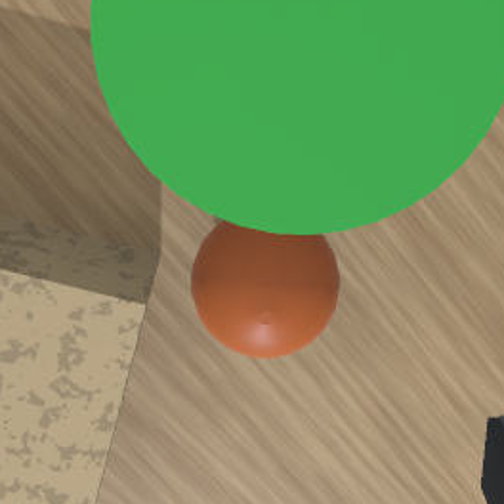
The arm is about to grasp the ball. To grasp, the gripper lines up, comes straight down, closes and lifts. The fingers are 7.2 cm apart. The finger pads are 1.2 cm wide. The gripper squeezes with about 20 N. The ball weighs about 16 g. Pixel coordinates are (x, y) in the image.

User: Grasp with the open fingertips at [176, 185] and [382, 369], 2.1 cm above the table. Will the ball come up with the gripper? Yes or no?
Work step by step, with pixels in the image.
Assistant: Way in: clear.
The fingers overlap it by 1.7 cm from their tips.
Width at the pads: 3.6 cm
Once gripped, the pads press on it about 10° from head-on.
Weight: about 16 g
Center of mass: [265, 281], 0.4 cm horizontally from the middle of where it's gripped
The pads can hold that.
Answer: Yes
